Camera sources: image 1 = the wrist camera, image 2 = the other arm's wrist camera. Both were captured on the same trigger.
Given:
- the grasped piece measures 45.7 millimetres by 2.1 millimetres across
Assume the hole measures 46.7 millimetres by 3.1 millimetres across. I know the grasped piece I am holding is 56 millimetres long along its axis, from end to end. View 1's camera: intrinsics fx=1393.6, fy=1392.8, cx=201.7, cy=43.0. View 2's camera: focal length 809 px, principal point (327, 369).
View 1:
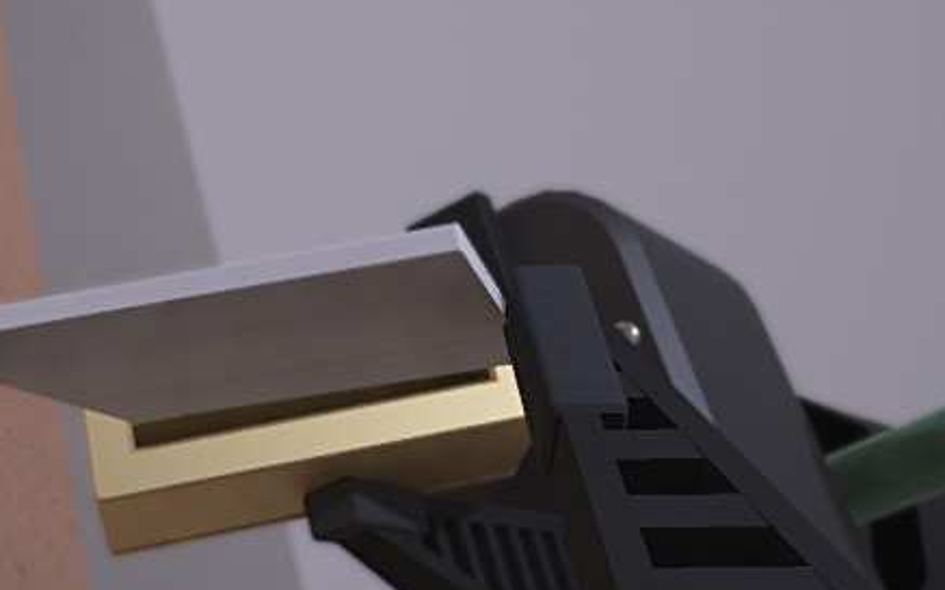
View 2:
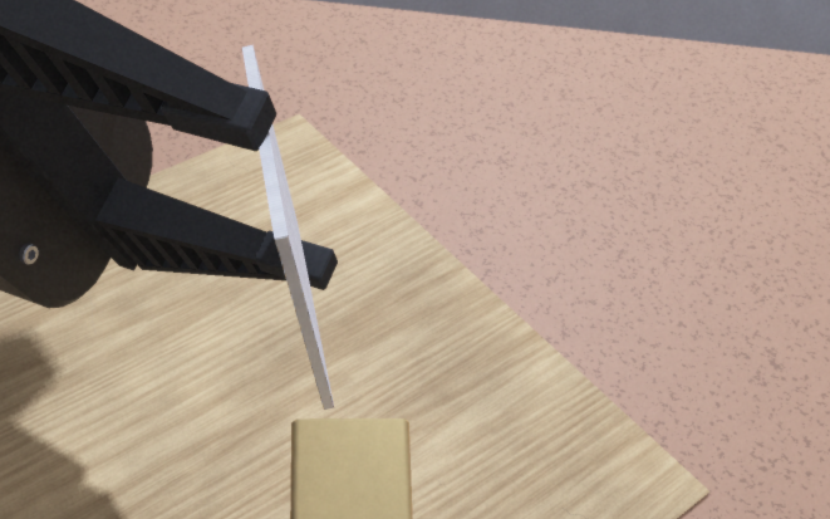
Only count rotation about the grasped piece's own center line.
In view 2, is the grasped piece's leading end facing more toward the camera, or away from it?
Toward

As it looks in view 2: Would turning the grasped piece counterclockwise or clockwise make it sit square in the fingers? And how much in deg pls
Counterclockwise, 6°

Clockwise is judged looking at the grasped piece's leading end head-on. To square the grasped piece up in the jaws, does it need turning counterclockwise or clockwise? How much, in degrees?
Counterclockwise, 6°
